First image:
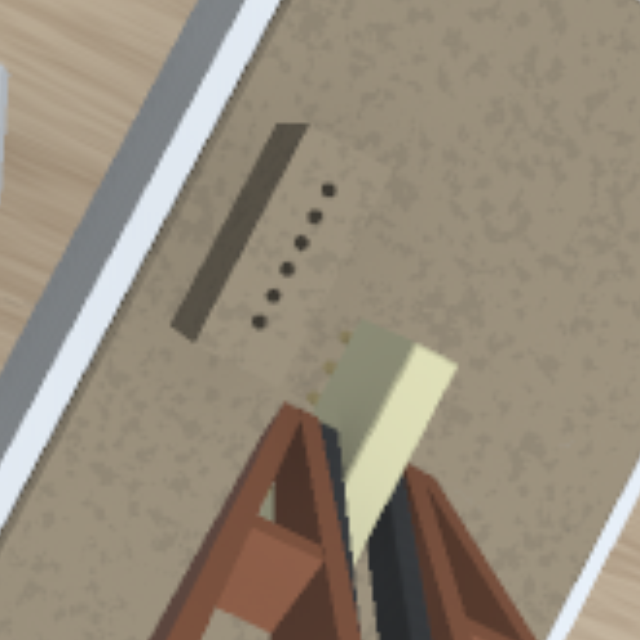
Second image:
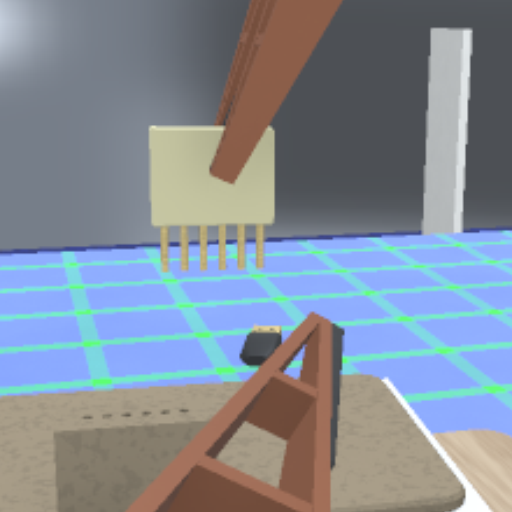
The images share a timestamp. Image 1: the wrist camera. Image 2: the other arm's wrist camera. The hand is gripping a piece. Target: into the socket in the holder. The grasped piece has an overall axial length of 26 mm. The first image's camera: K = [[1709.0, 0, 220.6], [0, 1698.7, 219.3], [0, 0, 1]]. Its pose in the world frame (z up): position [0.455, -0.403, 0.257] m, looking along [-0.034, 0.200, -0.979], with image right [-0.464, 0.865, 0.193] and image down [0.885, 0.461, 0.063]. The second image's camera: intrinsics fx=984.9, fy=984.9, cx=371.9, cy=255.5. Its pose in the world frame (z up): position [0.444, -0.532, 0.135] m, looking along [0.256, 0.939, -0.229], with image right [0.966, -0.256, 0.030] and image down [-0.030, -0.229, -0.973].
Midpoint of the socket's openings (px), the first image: (294, 256)
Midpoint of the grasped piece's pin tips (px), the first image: (305, 413)
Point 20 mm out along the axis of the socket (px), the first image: (338, 271)
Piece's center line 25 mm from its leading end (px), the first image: (374, 462)
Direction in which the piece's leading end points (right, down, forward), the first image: [-0.19, -0.06, 0.98]
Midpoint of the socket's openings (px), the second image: (136, 413)
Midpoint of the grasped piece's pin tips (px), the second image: (213, 269)
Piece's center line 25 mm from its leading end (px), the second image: (212, 135)
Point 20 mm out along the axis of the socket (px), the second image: (133, 310)
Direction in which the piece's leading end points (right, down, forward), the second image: [-0.03, 0.97, 0.23]
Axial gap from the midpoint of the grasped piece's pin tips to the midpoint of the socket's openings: 26.8 mm
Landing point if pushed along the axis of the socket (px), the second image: (214, 404)
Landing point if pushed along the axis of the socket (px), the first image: (250, 373)
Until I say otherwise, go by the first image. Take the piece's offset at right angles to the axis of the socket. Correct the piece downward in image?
No
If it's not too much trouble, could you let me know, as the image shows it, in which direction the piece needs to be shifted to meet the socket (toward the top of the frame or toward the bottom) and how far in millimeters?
Toward the top of the frame, 13.7 mm
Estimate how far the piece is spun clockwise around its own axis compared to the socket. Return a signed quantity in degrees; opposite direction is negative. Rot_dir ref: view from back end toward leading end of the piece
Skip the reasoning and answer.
0
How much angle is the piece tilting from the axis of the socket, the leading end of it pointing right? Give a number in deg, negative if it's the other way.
0
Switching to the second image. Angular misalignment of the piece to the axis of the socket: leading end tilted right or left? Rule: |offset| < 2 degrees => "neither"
neither
